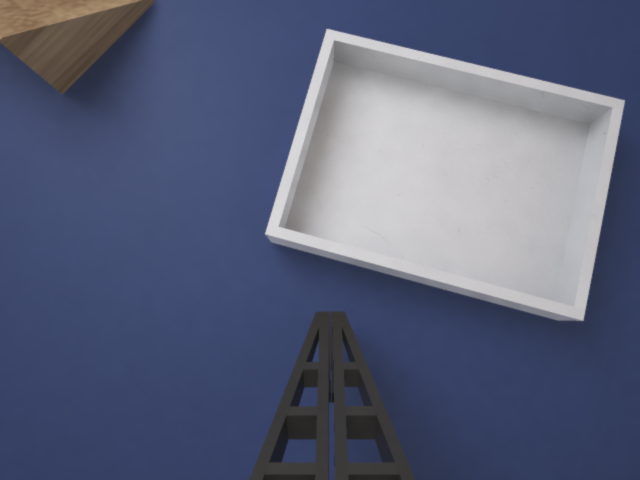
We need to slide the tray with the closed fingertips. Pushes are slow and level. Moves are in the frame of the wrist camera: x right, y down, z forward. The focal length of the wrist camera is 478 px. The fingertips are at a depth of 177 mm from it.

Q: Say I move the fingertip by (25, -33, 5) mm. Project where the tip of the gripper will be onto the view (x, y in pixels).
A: (395, 227)

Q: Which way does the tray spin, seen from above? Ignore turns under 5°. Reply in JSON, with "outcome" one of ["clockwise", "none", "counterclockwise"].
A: {"outcome": "none"}

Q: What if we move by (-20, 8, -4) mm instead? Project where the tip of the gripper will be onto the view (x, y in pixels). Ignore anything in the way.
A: (276, 339)

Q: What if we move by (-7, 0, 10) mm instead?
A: (310, 312)

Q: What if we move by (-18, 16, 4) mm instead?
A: (283, 355)
